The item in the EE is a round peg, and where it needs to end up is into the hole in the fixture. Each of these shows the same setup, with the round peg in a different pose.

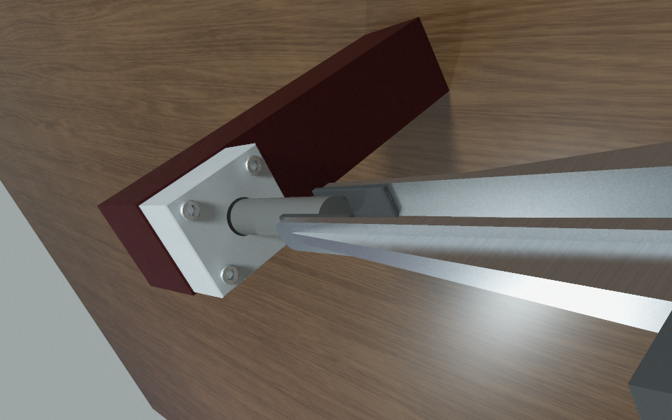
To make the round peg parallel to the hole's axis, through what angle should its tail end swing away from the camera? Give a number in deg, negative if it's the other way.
0
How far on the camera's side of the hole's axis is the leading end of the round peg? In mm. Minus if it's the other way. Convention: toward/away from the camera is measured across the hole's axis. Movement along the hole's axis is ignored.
0.0
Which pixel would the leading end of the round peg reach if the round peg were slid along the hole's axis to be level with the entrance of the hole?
[244, 216]

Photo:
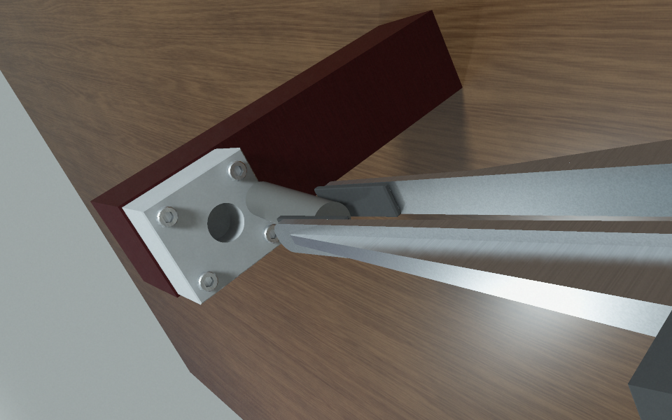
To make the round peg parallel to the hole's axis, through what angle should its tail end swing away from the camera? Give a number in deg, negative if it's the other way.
3
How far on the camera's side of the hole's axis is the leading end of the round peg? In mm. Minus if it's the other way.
-11.0
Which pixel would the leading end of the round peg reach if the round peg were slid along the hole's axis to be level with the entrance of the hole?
[260, 198]
